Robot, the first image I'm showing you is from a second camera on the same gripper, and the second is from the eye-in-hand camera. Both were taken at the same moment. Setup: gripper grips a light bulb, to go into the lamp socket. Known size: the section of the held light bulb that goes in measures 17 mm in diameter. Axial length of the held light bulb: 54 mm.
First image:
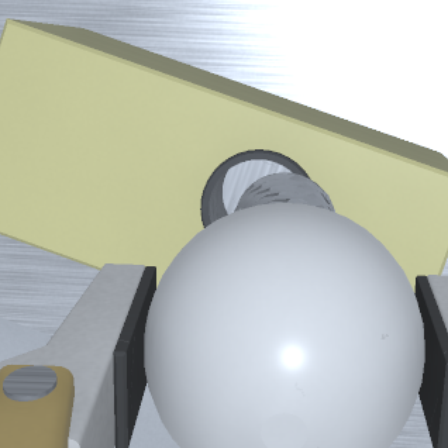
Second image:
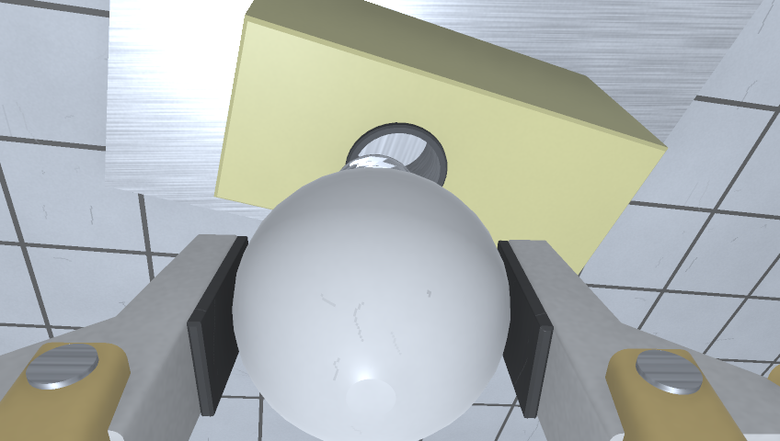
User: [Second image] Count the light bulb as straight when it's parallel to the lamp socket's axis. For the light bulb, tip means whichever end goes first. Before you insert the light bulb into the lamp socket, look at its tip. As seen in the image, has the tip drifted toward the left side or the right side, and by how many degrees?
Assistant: The right side, 2 degrees
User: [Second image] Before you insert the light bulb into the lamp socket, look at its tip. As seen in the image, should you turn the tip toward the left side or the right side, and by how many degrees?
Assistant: The left side, 2 degrees
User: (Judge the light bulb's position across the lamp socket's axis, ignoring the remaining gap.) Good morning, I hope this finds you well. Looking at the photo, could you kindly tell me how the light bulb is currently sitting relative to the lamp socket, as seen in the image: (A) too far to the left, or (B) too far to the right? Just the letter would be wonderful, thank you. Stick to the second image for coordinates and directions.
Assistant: A
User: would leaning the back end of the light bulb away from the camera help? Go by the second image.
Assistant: yes
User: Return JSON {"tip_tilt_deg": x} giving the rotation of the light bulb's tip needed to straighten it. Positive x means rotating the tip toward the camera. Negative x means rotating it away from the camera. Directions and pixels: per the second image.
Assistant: {"tip_tilt_deg": 12}
